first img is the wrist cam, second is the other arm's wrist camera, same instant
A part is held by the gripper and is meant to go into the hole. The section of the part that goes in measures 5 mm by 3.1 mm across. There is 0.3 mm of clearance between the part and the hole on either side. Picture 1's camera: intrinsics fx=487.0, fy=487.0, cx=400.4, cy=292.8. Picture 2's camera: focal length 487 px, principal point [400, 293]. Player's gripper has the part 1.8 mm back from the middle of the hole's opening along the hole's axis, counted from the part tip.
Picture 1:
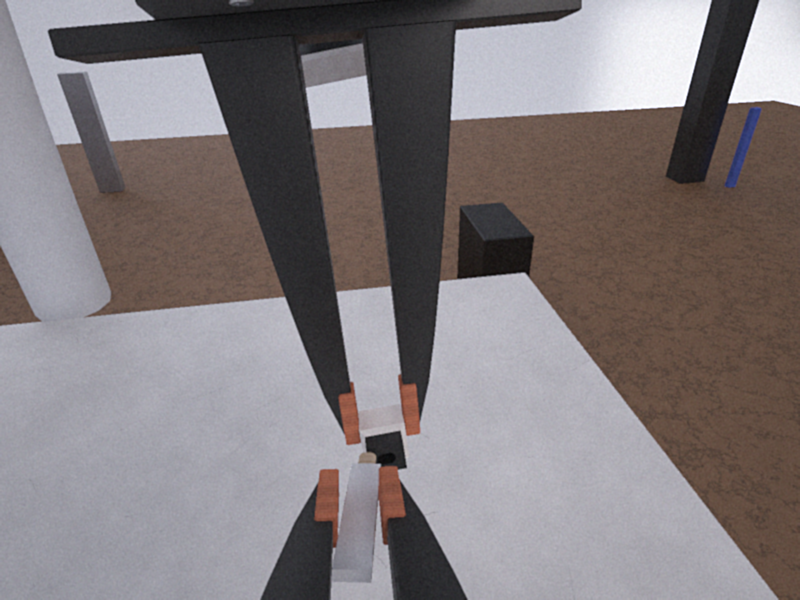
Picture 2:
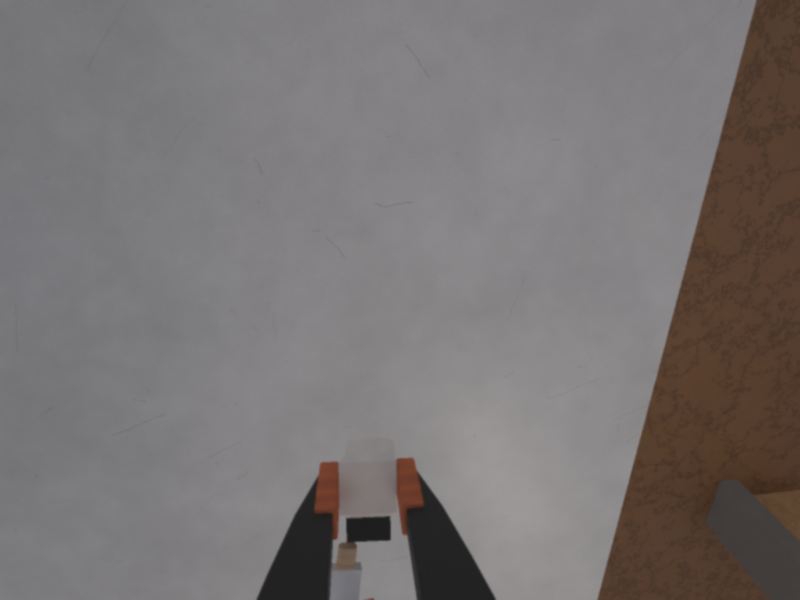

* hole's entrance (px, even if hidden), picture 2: [368, 531]
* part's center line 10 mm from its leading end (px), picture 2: [344, 581]
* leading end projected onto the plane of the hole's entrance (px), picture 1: [367, 453]
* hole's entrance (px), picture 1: [386, 458]
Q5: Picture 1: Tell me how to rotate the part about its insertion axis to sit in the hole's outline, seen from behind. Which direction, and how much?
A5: Counterclockwise, 9 degrees
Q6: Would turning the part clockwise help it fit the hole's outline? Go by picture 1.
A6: No.
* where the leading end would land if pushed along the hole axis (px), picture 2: [347, 539]
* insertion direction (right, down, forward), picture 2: [-0.01, -1.00, -0.10]
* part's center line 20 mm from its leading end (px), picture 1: [361, 500]
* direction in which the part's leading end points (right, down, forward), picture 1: [0.01, -0.24, 0.97]
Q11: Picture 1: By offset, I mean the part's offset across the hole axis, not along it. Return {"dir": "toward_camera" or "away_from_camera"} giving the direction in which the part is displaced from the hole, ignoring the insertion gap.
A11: {"dir": "toward_camera"}
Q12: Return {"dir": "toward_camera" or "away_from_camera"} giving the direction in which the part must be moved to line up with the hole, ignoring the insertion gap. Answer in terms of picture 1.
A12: {"dir": "away_from_camera"}
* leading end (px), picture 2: [347, 545]
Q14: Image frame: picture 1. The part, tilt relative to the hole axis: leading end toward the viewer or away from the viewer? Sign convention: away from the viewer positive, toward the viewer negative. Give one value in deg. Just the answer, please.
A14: -1
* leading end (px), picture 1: [367, 456]
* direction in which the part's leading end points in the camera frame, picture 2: [0.11, -0.99, -0.10]
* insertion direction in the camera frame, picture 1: [-0.10, -0.21, 0.97]
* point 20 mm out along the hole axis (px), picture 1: [392, 499]
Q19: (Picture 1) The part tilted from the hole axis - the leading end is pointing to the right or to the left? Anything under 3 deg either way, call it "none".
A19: right
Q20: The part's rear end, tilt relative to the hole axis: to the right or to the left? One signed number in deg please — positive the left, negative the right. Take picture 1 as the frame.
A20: 7
